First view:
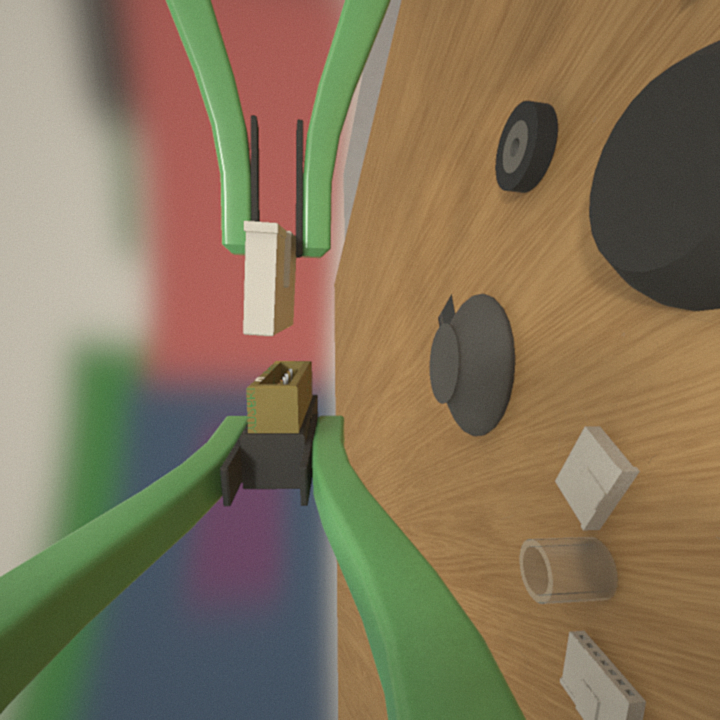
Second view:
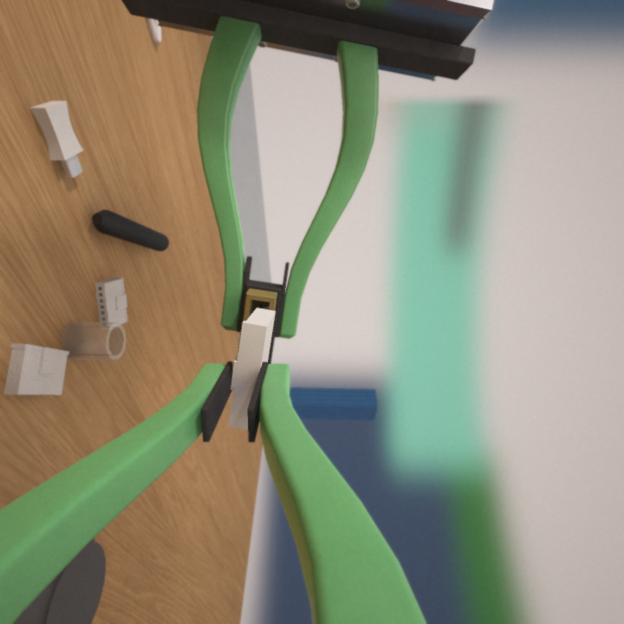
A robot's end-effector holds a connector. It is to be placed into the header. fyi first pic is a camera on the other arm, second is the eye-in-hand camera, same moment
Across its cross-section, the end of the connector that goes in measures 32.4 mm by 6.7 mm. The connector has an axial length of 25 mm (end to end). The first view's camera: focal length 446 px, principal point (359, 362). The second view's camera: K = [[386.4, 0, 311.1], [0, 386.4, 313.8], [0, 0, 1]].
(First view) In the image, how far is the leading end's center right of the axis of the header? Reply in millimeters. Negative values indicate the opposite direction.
-2.9
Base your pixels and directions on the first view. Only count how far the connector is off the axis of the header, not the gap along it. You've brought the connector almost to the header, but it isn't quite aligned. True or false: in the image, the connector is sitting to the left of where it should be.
True
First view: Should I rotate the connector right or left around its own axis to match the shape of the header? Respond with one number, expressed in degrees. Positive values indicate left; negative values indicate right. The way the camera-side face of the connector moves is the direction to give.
-1
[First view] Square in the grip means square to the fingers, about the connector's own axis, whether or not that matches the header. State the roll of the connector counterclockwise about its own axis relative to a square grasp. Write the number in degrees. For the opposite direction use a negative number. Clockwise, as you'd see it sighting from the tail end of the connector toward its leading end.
-9
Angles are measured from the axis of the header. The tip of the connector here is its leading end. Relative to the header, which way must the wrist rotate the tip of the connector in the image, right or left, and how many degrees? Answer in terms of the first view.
Right, 4 degrees
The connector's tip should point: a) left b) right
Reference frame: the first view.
b
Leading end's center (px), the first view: (271, 329)
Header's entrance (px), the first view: (284, 371)
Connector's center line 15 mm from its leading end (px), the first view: (273, 270)
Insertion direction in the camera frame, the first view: [0.00, 0.99, 0.16]
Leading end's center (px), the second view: (259, 352)
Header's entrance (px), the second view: (255, 341)
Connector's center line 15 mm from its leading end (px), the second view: (252, 366)
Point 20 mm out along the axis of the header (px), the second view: (249, 359)
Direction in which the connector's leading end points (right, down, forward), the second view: [0.03, -0.22, 0.97]
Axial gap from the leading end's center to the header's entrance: 11.3 mm
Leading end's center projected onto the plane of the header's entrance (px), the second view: (262, 342)
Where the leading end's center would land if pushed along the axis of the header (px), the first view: (273, 371)
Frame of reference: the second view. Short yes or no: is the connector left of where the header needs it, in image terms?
No
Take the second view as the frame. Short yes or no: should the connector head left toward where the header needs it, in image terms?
Yes
